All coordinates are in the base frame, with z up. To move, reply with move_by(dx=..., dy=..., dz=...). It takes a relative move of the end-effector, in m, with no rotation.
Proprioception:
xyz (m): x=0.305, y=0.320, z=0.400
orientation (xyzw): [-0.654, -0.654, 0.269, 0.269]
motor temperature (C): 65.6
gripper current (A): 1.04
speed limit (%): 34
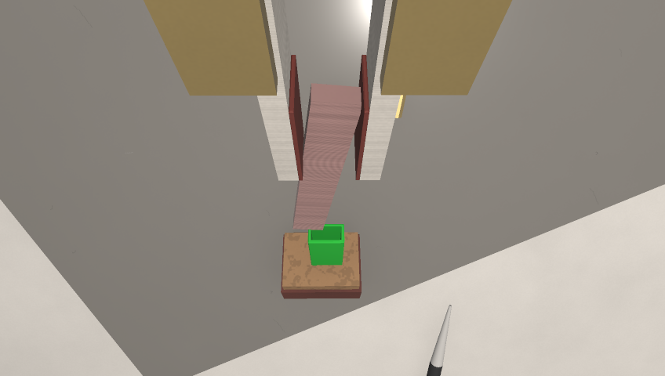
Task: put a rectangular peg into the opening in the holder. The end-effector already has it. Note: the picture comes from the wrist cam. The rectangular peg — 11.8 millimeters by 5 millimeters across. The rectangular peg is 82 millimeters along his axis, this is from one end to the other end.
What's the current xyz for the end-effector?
x=0.305, y=0.320, z=0.400
